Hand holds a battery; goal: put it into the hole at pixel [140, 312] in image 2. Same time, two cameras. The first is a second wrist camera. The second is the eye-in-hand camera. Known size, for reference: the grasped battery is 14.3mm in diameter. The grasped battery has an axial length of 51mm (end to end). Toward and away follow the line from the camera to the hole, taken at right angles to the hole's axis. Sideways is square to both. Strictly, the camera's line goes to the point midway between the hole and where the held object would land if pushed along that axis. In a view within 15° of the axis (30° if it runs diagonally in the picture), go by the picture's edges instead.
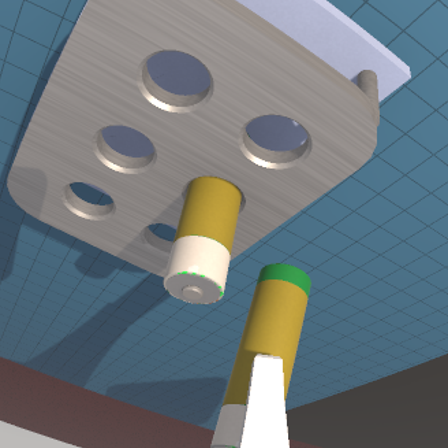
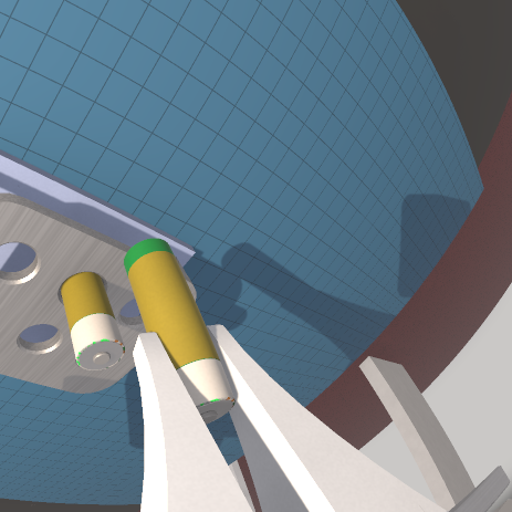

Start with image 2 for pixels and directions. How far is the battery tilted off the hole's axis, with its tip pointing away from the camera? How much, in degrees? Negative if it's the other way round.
-5
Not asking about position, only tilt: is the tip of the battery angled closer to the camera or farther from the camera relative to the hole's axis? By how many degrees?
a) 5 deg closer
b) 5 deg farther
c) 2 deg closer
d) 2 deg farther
a
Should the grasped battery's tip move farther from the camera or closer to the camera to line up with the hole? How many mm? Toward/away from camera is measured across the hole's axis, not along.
35.3 mm farther
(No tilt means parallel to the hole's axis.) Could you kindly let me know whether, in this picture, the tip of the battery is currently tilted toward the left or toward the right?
The tip is tilted toward the right.
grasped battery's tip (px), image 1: (285, 278)
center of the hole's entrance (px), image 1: (167, 241)
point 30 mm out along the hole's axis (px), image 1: (143, 331)
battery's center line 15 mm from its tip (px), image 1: (273, 325)
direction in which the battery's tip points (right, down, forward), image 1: [0.24, -0.81, 0.54]
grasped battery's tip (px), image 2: (147, 256)
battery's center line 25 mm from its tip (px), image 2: (174, 325)
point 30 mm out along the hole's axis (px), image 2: (165, 378)
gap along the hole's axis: 11.6 mm
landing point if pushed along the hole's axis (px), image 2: (134, 233)
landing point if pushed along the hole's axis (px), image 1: (289, 243)
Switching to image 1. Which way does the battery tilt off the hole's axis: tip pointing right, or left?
right
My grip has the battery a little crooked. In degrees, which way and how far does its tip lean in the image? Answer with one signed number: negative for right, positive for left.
-6°
